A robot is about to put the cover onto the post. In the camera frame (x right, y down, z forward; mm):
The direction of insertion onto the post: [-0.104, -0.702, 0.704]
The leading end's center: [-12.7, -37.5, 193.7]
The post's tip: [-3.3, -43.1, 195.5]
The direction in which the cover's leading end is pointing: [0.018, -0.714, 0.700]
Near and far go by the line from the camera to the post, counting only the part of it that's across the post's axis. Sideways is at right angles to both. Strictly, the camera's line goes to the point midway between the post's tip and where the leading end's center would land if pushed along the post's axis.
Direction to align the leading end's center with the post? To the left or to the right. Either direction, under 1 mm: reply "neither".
right
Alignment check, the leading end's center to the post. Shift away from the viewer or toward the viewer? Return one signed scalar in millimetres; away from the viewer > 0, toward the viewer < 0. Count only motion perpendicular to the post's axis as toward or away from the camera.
-1.8
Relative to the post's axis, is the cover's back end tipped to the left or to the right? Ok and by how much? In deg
7 degrees left
